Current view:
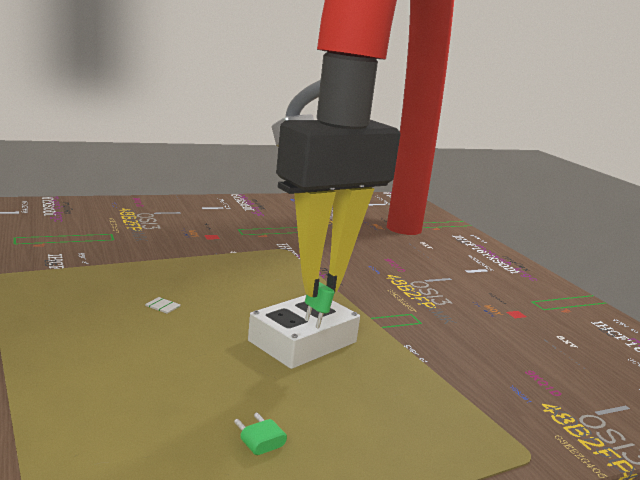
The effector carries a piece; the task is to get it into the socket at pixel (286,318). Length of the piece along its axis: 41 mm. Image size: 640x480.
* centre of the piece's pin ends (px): [311, 324]
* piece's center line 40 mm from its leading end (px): [322, 286]
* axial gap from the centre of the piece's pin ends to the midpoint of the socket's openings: 11.6 mm
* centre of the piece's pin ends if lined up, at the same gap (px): [287, 308]
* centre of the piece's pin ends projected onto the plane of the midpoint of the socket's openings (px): [310, 334]

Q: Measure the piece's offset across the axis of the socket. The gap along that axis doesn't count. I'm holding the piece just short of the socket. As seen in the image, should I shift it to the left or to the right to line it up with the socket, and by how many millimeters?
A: To the left, 26.6 mm

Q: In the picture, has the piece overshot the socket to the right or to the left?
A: It has overshot to the right.

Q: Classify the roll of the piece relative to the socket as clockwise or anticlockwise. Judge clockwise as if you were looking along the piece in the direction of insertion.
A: clockwise

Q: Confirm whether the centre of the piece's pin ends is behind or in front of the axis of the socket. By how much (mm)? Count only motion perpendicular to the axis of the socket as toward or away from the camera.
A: Hard to tell from this view: somewhere between 32.0 mm in front and 21.0 mm in front. I'd look again from closer, or from another side.

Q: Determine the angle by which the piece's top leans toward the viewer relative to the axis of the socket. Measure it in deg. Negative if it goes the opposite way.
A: -10

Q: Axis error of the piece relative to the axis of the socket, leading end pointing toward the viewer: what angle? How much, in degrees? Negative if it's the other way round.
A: 10

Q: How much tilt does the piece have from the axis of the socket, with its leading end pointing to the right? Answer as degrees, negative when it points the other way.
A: -9

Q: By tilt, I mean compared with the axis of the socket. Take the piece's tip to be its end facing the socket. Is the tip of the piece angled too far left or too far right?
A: Too far left
